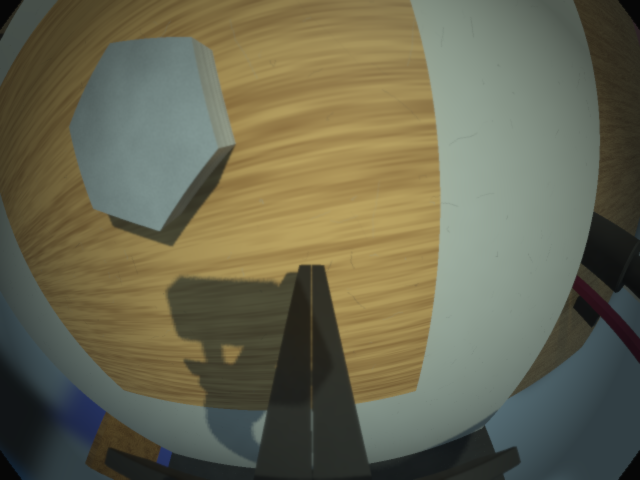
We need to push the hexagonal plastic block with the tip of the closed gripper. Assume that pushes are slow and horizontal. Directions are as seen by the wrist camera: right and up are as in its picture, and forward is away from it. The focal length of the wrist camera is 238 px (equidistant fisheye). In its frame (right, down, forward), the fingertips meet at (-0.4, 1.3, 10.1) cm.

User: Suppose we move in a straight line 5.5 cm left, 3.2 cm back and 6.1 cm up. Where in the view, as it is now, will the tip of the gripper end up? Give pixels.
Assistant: (167, 113)

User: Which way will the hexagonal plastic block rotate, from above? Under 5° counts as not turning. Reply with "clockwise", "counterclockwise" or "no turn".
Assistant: counterclockwise
